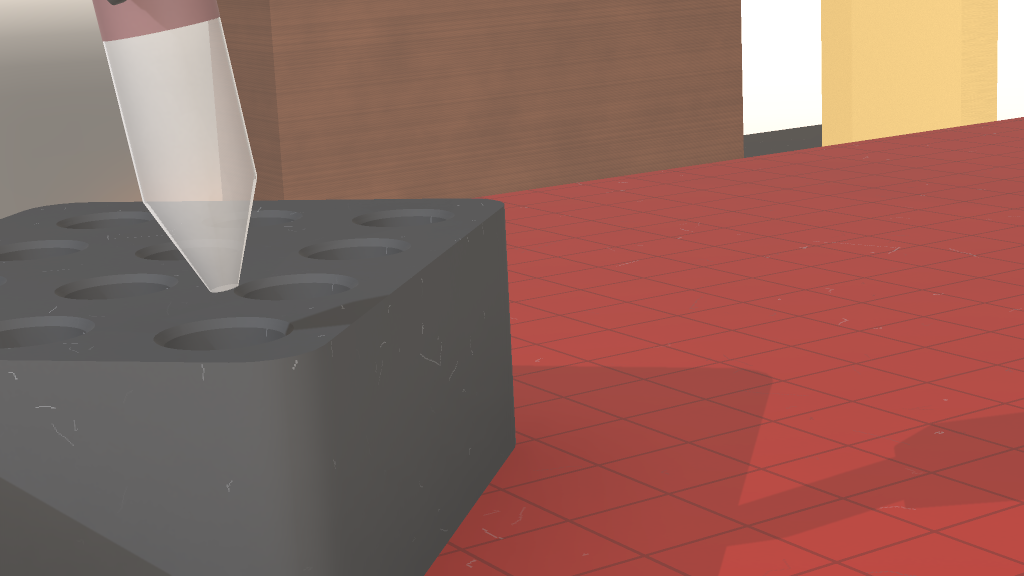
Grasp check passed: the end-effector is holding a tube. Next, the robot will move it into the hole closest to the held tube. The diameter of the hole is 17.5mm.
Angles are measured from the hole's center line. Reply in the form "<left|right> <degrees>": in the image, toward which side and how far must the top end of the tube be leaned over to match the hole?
right 9

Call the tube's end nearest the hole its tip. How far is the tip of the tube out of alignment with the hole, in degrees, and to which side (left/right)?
9 degrees, right

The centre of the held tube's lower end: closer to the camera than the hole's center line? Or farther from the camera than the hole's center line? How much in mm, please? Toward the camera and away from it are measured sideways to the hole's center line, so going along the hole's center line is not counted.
3.6 mm closer
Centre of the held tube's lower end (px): (224, 288)
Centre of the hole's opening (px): (224, 333)
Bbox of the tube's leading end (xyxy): [210, 284, 238, 292]
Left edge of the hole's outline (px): (162, 338)
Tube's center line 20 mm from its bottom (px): (190, 150)
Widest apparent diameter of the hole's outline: 123 px
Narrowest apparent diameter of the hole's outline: 27 px
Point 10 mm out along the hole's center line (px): (218, 265)
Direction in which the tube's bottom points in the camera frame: [0.19, 0.95, 0.23]
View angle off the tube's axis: 79°
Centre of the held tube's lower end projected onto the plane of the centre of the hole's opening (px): (228, 338)
